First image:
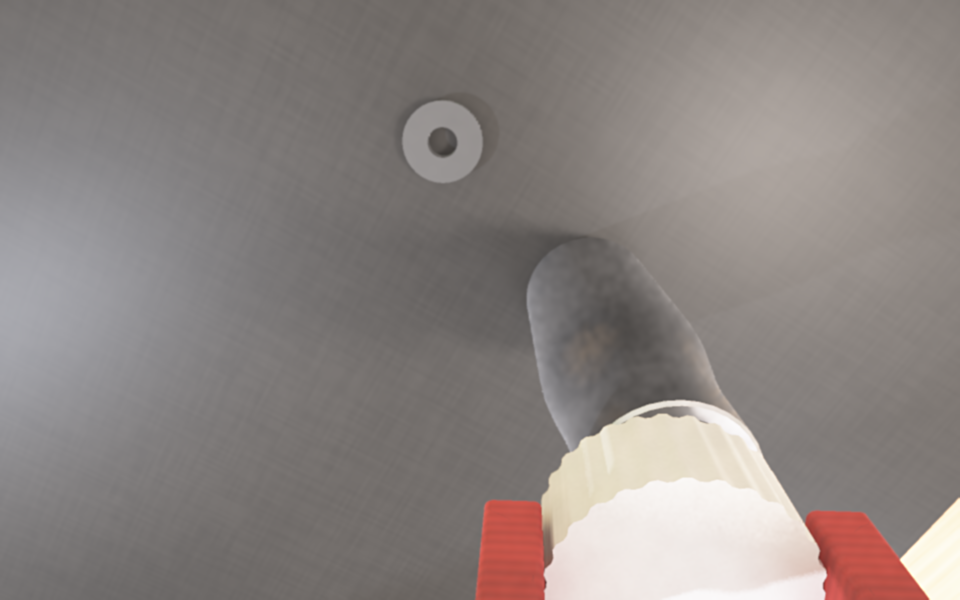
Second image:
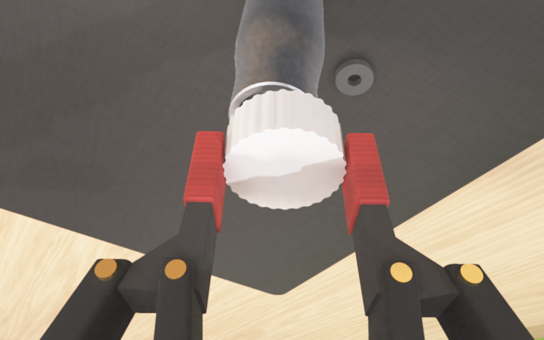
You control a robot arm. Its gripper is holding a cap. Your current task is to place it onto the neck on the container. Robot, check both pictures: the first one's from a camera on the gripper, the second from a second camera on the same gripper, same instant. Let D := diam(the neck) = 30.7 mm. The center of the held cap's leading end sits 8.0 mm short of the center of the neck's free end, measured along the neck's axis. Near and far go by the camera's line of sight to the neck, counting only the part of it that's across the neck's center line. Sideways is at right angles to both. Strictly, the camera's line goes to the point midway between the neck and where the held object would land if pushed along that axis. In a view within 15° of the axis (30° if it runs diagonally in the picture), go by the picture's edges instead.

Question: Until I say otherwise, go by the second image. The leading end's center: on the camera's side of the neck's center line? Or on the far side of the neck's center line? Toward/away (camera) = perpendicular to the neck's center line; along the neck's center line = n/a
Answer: Camera's side

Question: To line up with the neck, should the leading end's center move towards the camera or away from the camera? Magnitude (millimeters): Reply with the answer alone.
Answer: 1.0 mm away
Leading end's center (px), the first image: x=658, y=519
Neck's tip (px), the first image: x=672, y=485
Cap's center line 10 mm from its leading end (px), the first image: x=671, y=563
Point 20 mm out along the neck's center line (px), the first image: x=710, y=569
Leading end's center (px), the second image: x=283, y=135
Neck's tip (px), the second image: x=272, y=120
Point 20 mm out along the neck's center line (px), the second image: x=268, y=163
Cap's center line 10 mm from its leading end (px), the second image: x=284, y=157
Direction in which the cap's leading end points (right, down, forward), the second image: [0.01, -0.75, 0.66]
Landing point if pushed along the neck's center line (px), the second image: x=284, y=119
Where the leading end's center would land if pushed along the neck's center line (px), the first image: x=647, y=489
